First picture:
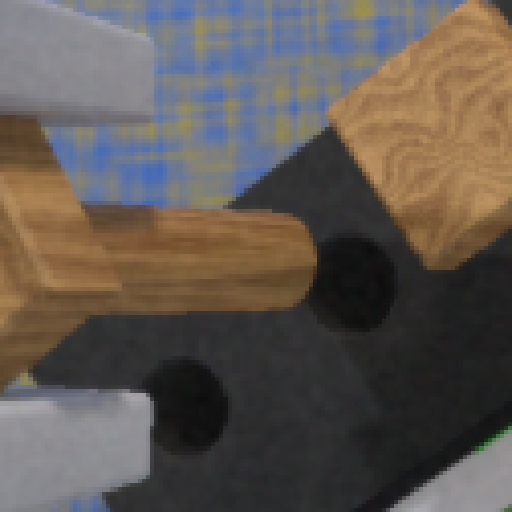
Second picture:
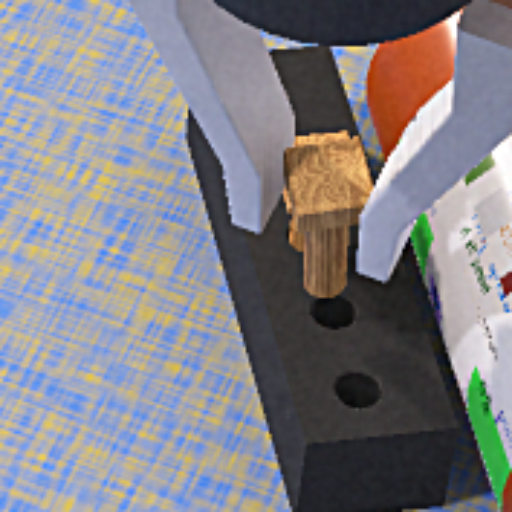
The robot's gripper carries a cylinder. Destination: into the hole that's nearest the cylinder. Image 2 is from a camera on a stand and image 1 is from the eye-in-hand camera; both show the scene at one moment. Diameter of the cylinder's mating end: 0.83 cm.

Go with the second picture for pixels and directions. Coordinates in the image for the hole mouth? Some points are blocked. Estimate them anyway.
(333, 310)

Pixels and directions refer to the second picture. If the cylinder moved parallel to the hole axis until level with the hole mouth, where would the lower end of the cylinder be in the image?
(319, 315)

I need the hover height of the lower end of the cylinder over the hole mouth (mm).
11 mm

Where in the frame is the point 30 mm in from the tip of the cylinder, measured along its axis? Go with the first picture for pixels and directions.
(27, 257)

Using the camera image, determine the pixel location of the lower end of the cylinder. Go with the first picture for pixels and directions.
(276, 261)

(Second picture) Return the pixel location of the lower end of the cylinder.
(324, 279)

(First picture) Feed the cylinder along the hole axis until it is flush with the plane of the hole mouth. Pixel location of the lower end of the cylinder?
(323, 263)

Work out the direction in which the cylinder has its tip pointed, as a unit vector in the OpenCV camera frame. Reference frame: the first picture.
[0.50, -0.01, 0.86]

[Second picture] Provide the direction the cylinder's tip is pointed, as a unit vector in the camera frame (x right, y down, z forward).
[0.09, 0.58, 0.81]

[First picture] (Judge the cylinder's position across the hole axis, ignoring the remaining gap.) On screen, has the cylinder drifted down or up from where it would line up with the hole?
Up

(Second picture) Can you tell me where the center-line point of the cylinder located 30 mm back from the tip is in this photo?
(328, 199)

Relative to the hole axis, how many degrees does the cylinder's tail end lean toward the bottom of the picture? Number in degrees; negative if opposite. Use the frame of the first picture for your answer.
1

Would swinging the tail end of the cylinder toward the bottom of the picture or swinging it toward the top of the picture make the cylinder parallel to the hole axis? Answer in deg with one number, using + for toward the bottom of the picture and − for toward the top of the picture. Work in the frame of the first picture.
-1

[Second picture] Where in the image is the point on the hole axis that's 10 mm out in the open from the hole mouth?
(338, 277)

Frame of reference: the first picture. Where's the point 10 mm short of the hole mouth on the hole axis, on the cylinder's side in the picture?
(306, 285)

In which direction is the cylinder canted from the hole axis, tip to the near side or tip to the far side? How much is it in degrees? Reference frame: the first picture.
near side, 12°

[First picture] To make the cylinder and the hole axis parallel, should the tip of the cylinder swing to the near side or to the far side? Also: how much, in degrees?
far side, 12°

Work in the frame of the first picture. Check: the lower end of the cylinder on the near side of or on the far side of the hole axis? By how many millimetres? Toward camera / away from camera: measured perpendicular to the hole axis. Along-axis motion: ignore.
far side, 3 mm

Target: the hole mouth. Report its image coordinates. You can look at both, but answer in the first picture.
(348, 286)

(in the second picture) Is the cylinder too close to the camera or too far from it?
Too close
